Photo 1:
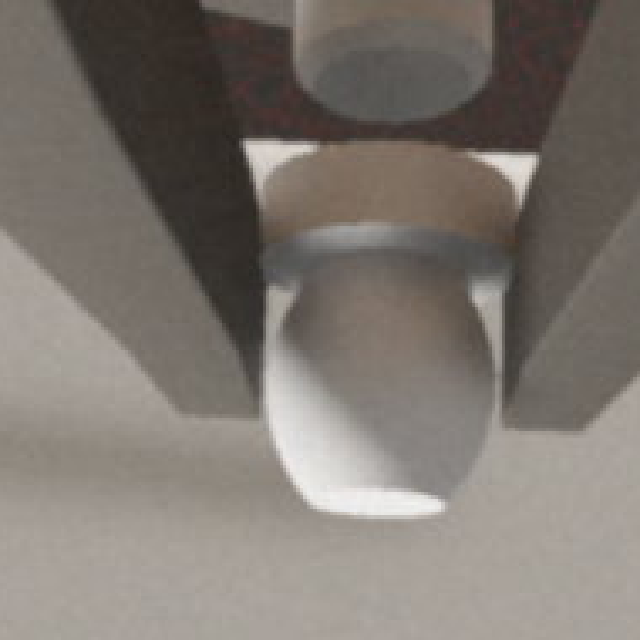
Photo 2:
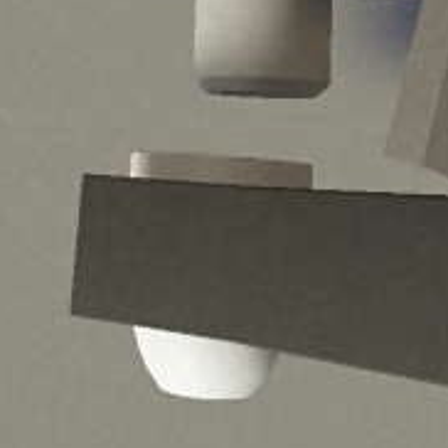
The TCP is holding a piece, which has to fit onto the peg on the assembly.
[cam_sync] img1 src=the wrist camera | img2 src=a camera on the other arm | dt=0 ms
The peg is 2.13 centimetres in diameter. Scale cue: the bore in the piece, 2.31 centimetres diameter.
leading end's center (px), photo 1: (389, 193)
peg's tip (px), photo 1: (393, 86)
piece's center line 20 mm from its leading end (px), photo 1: (382, 368)
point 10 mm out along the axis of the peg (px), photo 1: (394, 171)
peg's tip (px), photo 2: (261, 94)
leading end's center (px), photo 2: (222, 157)
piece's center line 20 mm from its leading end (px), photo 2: (213, 289)
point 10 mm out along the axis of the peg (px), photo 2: (258, 160)
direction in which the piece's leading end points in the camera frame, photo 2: [0.08, -0.98, 0.16]
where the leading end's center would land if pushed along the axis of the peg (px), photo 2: (225, 94)
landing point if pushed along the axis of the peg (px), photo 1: (388, 111)

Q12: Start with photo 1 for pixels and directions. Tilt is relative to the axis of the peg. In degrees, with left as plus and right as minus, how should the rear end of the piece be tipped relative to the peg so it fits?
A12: -3°

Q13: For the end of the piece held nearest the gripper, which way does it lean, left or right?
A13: left

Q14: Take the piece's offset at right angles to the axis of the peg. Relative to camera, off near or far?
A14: Far
